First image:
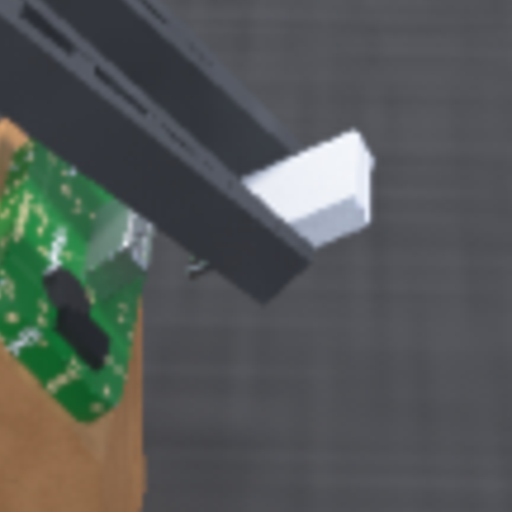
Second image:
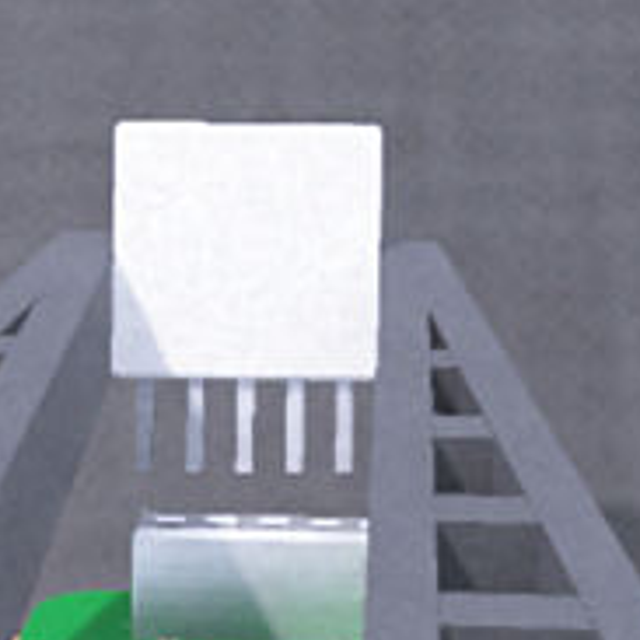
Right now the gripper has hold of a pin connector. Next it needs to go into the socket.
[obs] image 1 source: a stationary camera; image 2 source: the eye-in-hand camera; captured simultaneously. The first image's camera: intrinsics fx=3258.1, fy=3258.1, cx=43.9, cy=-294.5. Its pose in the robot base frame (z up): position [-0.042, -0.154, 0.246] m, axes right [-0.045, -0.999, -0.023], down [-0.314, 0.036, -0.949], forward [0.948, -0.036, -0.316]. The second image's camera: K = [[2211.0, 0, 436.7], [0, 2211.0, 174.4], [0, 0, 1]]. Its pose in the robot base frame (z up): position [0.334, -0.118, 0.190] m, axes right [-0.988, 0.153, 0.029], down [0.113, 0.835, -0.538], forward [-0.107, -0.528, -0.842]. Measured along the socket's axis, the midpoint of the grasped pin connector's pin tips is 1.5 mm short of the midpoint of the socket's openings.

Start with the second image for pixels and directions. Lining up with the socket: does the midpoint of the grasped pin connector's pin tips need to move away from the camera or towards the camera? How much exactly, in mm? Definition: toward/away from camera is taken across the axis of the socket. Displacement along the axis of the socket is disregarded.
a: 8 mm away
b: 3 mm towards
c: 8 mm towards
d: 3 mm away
c

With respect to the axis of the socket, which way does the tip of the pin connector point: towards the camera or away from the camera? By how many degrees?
13° towards

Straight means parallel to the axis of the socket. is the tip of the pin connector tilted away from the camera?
no

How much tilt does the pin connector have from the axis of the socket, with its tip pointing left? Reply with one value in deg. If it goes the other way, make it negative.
0

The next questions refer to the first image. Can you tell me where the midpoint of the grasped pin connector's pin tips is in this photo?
[192, 248]

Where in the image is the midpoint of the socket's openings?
[144, 222]

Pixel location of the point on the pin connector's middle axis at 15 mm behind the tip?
[297, 204]

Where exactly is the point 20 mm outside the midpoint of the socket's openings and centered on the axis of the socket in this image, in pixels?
[264, 135]

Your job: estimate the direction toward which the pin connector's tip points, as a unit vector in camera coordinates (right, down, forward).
[-0.88, 0.42, 0.24]

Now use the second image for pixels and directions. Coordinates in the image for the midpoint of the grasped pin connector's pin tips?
[244, 471]

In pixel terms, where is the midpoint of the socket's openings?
[273, 523]

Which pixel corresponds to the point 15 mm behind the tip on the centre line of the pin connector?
[248, 259]

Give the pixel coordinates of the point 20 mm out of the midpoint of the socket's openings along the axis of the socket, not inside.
[278, 230]

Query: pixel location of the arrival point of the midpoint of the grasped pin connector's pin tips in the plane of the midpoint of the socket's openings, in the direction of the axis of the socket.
[244, 492]

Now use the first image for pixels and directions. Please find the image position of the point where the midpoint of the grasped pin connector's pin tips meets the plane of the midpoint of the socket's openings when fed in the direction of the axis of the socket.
[183, 255]

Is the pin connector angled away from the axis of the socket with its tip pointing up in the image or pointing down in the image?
up

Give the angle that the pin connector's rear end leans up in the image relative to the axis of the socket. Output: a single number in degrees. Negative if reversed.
-12
